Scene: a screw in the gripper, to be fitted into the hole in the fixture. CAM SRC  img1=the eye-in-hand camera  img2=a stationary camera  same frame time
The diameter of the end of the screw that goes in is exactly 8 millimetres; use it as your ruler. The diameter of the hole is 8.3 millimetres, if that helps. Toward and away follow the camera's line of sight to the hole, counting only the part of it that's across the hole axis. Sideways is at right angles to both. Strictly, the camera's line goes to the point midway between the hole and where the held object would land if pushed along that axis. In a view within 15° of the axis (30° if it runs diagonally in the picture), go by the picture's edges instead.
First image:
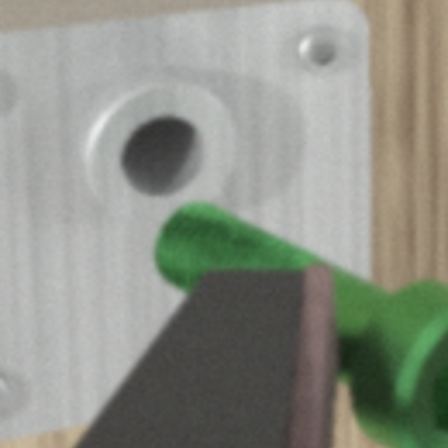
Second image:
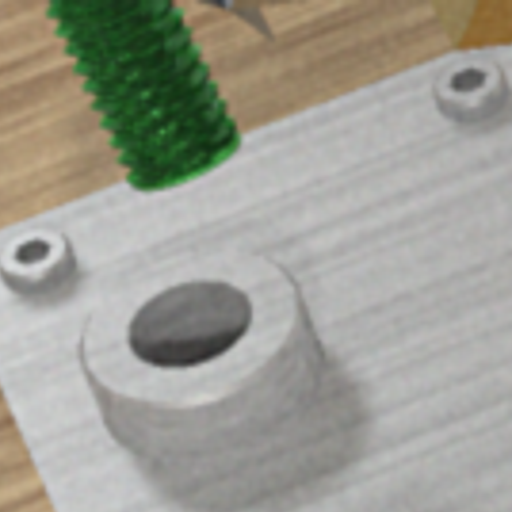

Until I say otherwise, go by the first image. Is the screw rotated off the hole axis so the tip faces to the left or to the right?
Left

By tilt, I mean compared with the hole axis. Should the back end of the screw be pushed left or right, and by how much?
Left, 22°

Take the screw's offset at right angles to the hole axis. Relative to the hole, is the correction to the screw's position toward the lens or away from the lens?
Toward the lens

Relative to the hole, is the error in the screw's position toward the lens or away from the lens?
Away from the lens
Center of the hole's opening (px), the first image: [163, 156]
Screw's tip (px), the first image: [188, 242]
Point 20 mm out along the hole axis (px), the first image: [204, 246]
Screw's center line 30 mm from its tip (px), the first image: [403, 357]
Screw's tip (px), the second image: [188, 164]
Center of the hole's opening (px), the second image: [189, 324]
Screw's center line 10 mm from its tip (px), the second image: [119, 21]
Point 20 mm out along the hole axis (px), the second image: [97, 86]
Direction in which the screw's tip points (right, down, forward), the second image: [0.33, 0.81, 0.48]
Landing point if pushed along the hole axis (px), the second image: [240, 302]
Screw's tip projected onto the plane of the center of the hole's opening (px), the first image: [165, 189]

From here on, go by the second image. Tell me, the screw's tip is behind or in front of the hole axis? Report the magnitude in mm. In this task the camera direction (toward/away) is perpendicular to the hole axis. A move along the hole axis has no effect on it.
0 mm

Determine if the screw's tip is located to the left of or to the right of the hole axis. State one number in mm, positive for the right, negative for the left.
+4

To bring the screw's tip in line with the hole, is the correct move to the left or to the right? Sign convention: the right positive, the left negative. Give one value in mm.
-4
